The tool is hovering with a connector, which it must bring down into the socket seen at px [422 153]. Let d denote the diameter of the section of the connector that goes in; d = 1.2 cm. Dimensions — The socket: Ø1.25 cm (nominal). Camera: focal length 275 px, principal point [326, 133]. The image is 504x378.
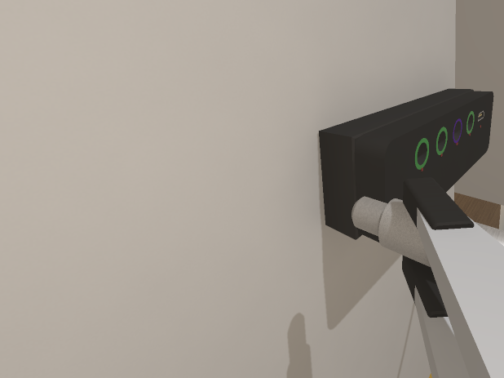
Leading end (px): [357, 210]
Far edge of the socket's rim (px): [426, 155]
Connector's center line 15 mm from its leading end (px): [393, 223]
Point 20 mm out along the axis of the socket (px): [461, 161]
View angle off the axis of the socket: 67 degrees
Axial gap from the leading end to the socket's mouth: 1.6 mm
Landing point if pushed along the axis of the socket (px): [354, 209]
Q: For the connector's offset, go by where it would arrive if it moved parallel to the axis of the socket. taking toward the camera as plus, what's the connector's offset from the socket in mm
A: +50.8 mm
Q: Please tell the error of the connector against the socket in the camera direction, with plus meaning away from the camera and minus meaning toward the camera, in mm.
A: -50.8 mm
